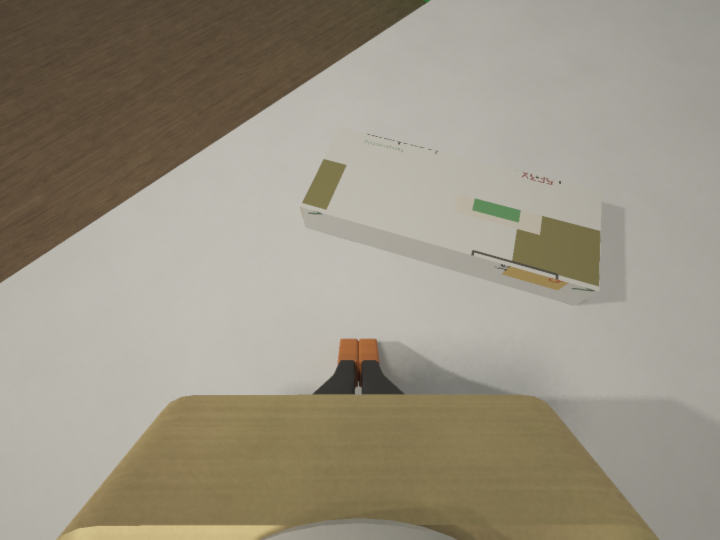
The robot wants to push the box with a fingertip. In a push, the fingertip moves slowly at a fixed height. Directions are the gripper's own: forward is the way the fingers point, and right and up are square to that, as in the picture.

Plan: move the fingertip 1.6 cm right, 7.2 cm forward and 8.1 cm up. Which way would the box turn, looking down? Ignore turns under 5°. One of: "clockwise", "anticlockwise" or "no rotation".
clockwise
